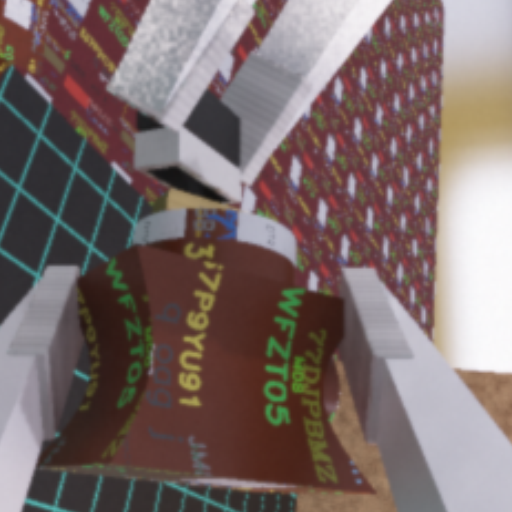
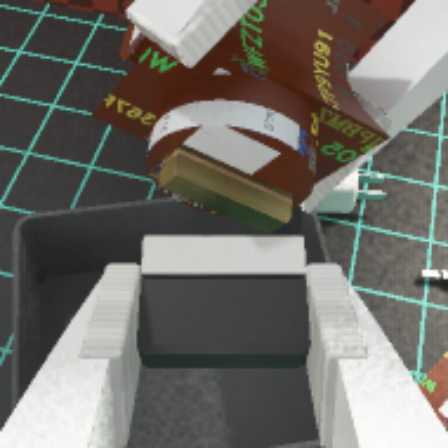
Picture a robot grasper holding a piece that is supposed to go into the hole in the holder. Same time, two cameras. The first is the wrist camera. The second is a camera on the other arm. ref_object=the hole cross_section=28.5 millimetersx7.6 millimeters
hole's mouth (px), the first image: (191, 187)
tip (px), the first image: (216, 209)
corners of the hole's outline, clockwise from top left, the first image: (144, 170), (175, 165), (232, 201), (204, 205)
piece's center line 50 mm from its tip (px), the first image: (200, 452)
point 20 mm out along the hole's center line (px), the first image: (189, 273)
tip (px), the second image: (225, 205)
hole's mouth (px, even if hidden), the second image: (223, 247)
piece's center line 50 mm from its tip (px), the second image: (252, 26)
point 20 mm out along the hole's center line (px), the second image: (223, 165)
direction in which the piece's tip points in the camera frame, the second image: [-0.13, 0.83, -0.54]
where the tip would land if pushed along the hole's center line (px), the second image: (225, 232)
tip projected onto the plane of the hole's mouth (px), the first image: (216, 183)
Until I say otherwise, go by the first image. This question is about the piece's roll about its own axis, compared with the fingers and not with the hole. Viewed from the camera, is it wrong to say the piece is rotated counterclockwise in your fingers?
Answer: Yes
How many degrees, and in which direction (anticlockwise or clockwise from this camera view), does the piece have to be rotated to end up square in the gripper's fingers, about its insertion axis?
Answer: 32°, anticlockwise
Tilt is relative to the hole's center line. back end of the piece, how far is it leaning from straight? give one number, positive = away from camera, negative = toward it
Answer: -7°
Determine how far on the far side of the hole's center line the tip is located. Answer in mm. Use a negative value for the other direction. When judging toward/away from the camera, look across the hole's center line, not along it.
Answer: -3.2
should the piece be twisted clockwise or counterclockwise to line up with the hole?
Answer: clockwise
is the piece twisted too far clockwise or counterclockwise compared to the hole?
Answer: counterclockwise
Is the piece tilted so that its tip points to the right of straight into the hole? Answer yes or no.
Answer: yes
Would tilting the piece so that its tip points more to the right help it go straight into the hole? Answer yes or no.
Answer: no
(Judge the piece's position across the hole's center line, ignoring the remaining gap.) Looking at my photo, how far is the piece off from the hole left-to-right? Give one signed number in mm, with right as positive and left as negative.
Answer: +5.6 mm
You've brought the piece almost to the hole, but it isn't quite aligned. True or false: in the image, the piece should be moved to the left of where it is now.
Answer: True
